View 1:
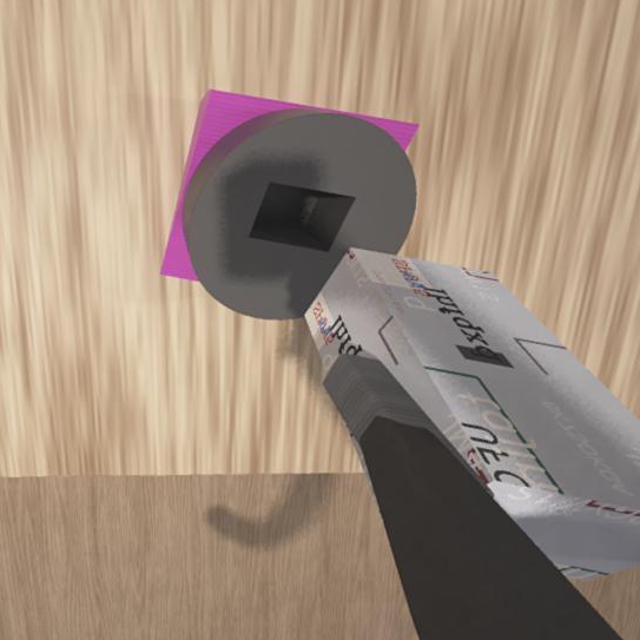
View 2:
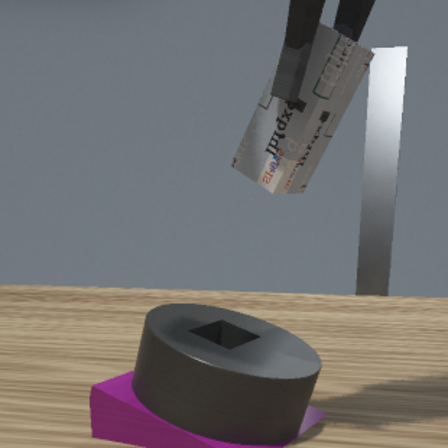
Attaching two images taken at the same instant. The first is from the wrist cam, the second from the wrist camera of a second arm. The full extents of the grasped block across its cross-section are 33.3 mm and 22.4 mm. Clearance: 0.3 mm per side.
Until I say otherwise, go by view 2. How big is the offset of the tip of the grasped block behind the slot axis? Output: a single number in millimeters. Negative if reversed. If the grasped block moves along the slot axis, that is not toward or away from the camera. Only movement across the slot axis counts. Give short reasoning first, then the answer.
View 2: tip at (268, 179), slot at (225, 333)
View 1: tip at (390, 295), slot at (300, 218)
Let g be the gap along the axis, d the offset away from view 2's camera, and s the offset to the right in view 2
s ≈ 0.0 mm
In view 2 it looks 67.8 mm out along the axis: 0.95 g + 0.31 d = 67.8
In view 1 it looks 0.0 mm across the axis (down is positive): -0.77 d + 0.63 s = 0.0
Solving: g = 71.4 mm, d = 0.0 mm
Answer: 0.0
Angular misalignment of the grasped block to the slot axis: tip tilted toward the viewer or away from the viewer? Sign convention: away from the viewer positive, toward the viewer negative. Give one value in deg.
5
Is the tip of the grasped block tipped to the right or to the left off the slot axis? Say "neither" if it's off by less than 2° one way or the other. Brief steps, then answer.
Tip at (268, 179)
50 mm back along its center line: (325, 60)
If it were straight, that would be at (303, 50)
The difference has a component of 23.8 px to the right
At about 2.52 px/mm, that's 23.8 / 2.52 = 9.4 mm
Its tail end leans asin(9.4 / 50) = 11° that way, so its tip points to the left
Answer: left
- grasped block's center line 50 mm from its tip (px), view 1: (505, 474)
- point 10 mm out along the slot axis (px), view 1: (308, 225)
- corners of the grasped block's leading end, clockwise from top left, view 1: (350, 247), (490, 272), (425, 337), (304, 315)
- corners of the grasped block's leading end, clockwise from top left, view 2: (230, 165), (263, 167), (303, 193), (272, 193)
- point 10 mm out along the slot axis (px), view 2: (231, 314)
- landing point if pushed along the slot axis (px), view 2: (225, 333)
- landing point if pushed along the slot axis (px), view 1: (300, 218)
